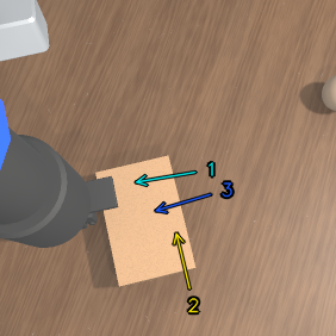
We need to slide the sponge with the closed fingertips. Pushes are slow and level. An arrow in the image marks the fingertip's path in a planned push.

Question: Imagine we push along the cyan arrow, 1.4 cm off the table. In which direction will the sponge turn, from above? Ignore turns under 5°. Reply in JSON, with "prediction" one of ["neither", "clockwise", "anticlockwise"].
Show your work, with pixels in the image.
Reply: The push goes from (195, 172) to (136, 182).
In the image, it goes mostly left.
The center of mass is at (146, 221).
The push's line passes above the center of mass.
Pushing left, above the center of mass, turns it counterclockwise.
Answer: {"prediction": "anticlockwise"}
